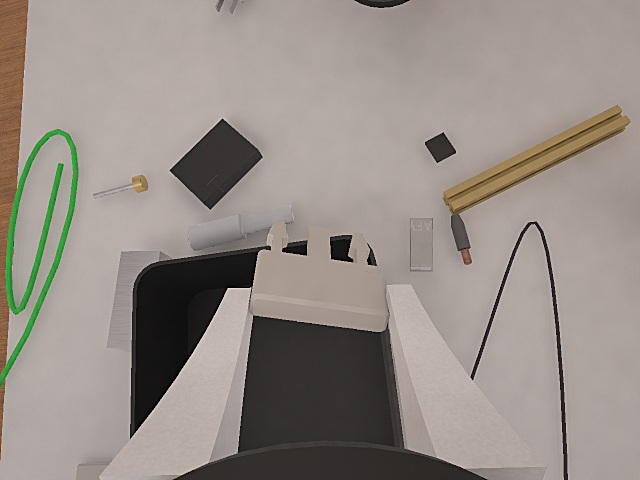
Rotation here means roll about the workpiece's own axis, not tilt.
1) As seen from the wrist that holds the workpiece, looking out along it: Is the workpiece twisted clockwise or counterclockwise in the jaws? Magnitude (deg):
Clockwise, 11°

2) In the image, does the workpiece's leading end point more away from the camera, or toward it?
Away

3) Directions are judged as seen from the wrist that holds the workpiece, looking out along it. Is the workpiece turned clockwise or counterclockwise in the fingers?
Clockwise

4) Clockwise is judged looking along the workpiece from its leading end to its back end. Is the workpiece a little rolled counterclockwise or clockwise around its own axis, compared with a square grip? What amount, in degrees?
Counterclockwise, 11°

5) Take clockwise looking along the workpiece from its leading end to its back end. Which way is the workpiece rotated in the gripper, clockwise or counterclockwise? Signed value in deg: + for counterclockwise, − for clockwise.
11
